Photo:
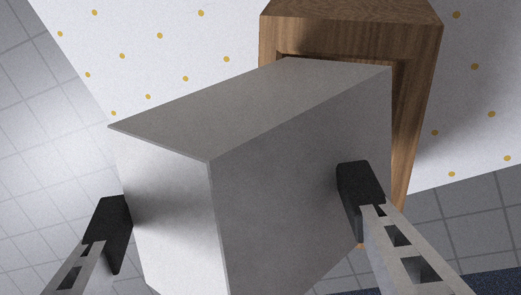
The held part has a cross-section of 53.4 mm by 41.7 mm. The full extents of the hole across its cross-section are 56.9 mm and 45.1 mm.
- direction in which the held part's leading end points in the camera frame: [0.71, -0.35, 0.61]
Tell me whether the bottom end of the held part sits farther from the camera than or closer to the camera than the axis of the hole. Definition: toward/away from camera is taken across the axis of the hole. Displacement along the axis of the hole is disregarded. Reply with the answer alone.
closer
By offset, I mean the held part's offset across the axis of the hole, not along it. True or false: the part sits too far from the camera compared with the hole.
False
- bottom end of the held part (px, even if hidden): [338, 132]
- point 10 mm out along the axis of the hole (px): [333, 139]
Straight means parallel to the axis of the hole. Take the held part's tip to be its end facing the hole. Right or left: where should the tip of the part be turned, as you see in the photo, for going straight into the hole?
left
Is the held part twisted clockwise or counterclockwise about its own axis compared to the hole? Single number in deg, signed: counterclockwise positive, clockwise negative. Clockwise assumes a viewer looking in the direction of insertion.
10
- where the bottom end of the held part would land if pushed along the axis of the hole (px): [339, 114]
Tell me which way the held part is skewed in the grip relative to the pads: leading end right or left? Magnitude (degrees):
45 degrees right
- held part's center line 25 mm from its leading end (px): [295, 158]
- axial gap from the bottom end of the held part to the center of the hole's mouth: 15.1 mm
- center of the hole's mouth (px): [333, 127]
